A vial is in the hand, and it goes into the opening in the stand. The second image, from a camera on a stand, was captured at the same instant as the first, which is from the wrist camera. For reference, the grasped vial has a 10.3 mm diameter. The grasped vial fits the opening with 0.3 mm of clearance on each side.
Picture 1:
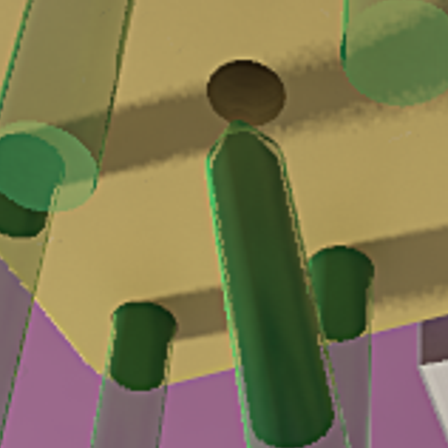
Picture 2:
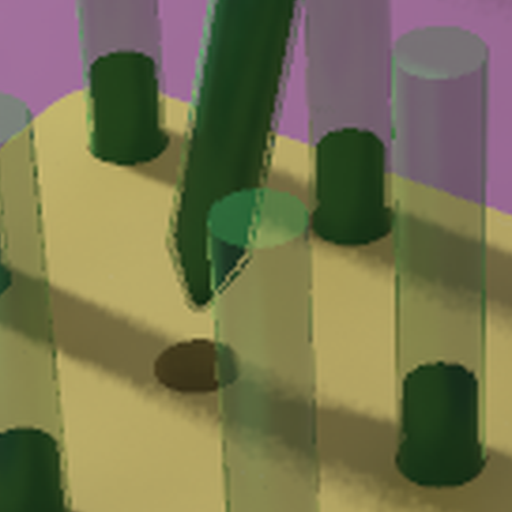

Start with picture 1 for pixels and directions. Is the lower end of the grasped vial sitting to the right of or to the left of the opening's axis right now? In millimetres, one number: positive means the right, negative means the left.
-0.6

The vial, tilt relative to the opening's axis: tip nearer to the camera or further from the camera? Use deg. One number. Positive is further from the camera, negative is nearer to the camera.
+8

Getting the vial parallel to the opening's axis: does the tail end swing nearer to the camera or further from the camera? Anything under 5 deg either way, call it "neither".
Further

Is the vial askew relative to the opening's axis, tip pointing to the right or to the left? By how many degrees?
Left, 9 deg
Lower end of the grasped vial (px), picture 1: (237, 128)
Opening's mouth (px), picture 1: (246, 94)
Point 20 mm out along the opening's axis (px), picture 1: (235, 192)
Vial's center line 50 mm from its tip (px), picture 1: (285, 379)
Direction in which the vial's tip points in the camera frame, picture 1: [-0.17, -0.73, 0.66]
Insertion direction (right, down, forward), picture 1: [0.01, -0.82, 0.58]
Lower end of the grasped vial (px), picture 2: (198, 305)
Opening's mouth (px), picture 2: (197, 366)
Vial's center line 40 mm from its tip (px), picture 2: (249, 35)
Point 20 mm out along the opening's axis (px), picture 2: (188, 229)
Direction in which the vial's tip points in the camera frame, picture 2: [-0.16, 0.60, 0.78]
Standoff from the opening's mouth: 8.5 mm
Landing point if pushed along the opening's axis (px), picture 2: (201, 361)
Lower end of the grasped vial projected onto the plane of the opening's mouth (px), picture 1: (242, 88)

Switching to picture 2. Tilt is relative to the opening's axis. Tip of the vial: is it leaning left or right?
Left.

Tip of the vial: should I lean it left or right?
Right.

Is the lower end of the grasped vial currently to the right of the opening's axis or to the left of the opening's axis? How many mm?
Right, 0.5 mm

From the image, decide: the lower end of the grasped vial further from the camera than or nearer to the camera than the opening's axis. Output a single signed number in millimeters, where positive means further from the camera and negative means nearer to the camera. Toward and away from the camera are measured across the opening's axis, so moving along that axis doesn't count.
+0.9

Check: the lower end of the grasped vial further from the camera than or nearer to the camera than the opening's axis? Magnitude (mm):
Further, 0.9 mm
